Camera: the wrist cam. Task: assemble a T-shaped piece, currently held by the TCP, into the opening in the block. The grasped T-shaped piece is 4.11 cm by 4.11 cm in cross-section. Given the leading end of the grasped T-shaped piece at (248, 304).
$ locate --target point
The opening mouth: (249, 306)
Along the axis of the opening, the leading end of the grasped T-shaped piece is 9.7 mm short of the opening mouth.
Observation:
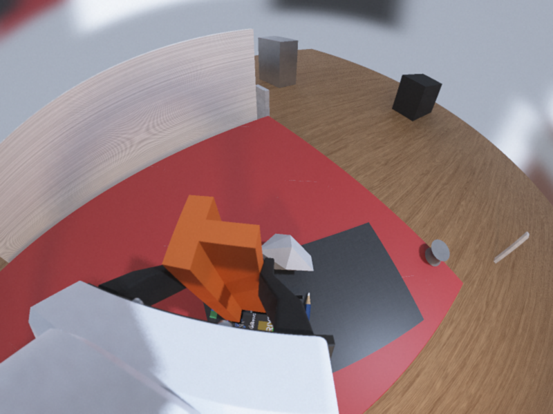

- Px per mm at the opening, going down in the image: 0.9
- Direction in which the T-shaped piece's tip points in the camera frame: [0.00, 0.60, 0.80]
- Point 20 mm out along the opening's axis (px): (247, 302)
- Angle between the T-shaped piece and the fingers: 45 degrees
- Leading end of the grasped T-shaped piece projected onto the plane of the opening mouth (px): (249, 306)

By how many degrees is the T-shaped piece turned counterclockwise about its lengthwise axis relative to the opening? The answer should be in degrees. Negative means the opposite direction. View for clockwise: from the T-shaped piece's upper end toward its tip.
0
